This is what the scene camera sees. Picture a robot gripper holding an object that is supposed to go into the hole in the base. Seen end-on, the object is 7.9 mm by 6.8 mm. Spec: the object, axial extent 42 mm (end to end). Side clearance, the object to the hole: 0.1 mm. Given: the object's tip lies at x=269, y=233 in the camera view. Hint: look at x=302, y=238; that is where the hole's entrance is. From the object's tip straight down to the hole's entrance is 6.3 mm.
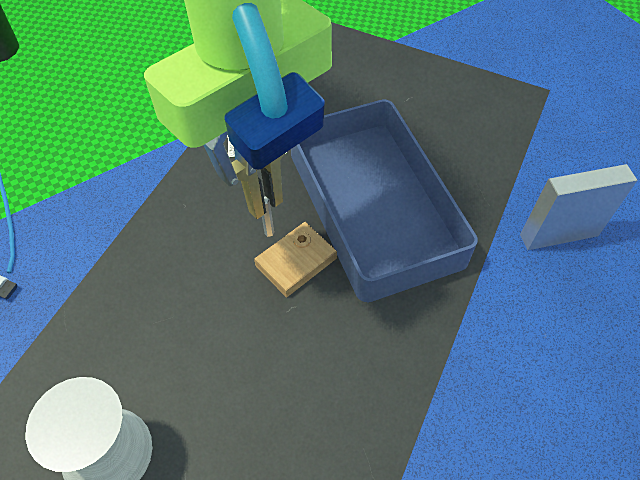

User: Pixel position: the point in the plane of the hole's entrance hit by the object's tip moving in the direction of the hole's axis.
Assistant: x=270, y=237
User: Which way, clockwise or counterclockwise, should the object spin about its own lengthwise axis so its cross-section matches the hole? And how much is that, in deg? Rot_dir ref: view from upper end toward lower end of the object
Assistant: Unclear from this view: probably between 23.0 deg clockwise and 6.0 deg counterclockwise. I'd look again from closer, or from another side.
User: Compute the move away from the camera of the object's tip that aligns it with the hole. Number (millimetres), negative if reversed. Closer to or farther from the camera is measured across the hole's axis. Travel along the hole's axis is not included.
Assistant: -3.2
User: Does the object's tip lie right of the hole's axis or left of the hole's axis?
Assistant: Left
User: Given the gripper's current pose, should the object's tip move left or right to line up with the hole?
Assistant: Right
